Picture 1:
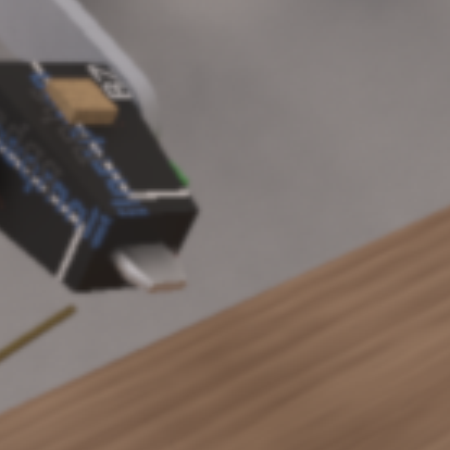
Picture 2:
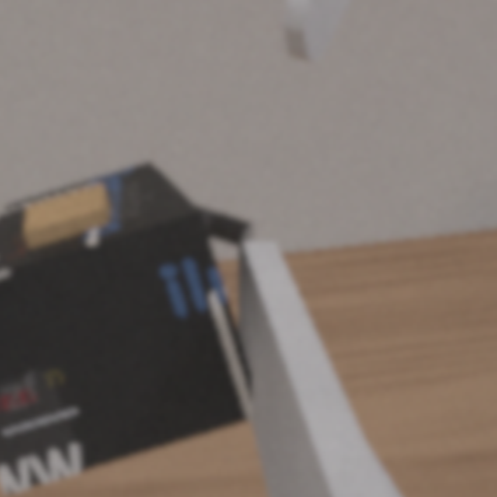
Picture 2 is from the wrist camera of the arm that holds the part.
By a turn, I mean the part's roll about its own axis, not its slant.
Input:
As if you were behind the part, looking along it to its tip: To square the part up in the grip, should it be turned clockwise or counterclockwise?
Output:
clockwise
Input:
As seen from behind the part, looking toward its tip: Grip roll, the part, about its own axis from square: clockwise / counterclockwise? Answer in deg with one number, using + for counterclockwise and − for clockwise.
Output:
16
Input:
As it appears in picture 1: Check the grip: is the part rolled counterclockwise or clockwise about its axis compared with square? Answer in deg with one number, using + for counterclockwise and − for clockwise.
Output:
-16
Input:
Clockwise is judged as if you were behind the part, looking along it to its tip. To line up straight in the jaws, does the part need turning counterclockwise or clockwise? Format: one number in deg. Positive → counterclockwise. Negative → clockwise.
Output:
-16
